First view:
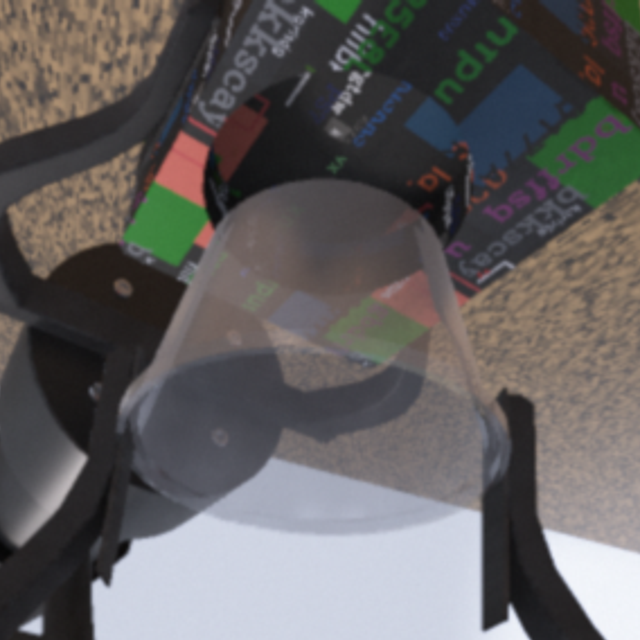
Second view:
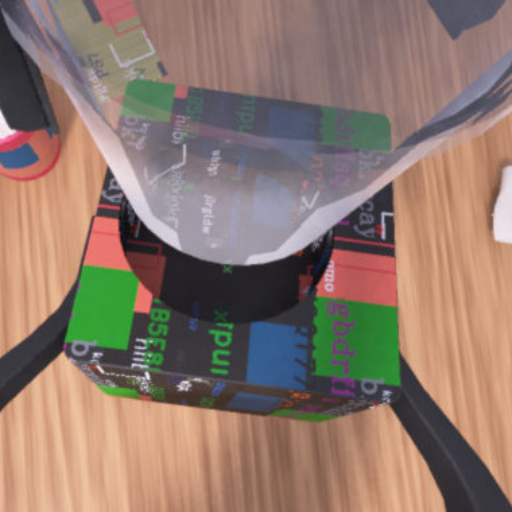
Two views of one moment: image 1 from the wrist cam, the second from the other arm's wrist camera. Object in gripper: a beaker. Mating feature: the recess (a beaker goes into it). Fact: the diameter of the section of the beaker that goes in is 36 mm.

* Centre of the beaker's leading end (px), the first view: (321, 279)
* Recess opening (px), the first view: (333, 202)
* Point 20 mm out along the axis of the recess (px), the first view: (325, 302)
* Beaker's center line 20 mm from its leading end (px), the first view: (312, 391)
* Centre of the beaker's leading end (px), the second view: (233, 164)
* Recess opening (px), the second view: (227, 221)
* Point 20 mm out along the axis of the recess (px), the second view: (243, 148)
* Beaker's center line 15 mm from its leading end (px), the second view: (250, 81)
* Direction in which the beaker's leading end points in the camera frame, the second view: [-0.06, 0.32, 0.94]
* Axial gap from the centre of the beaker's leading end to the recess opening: 16 mm
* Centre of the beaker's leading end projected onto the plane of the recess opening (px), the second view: (222, 220)
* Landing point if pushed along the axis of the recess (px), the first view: (329, 199)
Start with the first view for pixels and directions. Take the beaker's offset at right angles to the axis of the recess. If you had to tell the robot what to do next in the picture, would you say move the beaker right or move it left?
I'd say move it right.
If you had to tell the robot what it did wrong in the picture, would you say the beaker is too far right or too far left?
I'd say it's too far left.
